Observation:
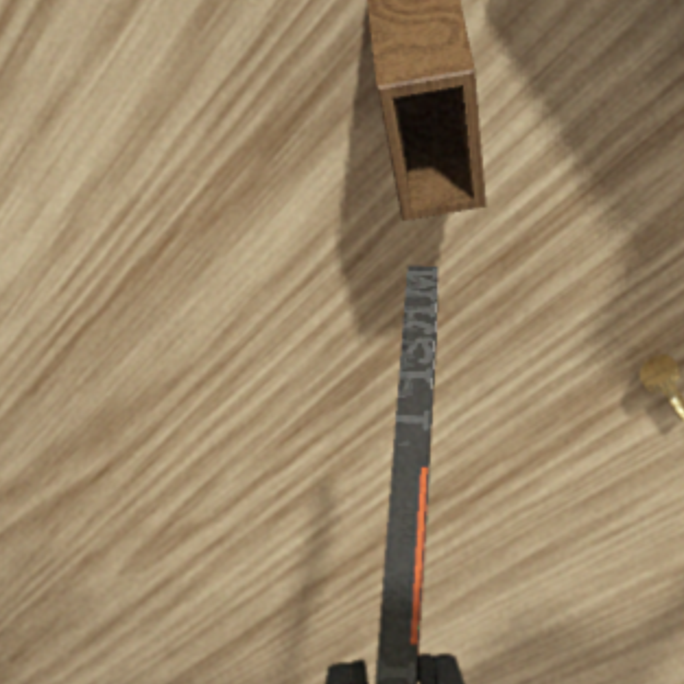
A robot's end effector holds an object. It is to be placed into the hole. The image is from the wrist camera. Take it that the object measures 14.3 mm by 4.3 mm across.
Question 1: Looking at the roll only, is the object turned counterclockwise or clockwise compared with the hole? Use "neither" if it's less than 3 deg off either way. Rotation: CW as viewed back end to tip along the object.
clockwise
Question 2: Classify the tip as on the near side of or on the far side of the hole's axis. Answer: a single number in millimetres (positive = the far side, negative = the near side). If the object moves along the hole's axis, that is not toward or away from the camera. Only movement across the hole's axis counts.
2.0
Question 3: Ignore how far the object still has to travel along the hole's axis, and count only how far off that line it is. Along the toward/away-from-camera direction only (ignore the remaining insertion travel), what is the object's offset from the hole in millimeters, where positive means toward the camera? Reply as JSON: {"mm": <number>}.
{"mm": -2.0}
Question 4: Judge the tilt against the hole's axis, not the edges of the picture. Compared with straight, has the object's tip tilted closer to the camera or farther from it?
Closer to the camera.
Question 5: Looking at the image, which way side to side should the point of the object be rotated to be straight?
Left
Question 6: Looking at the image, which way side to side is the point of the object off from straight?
Right
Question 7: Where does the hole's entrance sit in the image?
[435, 152]
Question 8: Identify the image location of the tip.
[423, 301]
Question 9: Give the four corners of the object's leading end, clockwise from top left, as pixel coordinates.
[407, 264], [438, 266], [437, 335], [409, 334]
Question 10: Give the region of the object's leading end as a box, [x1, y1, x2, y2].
[407, 264, 438, 335]
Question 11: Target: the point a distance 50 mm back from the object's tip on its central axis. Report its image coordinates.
[402, 613]
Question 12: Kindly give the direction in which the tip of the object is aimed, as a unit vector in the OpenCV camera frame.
[0.04, -0.89, 0.46]
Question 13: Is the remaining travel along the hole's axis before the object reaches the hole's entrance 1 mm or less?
no
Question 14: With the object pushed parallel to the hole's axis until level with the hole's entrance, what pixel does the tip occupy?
[405, 168]
